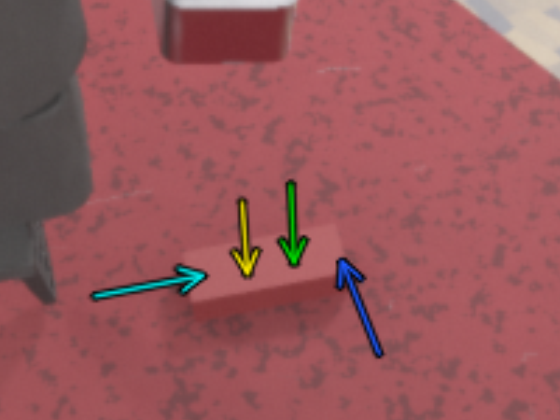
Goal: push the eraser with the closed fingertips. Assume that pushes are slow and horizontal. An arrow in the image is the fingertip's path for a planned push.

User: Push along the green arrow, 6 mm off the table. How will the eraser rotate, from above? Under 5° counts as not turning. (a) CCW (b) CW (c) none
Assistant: b
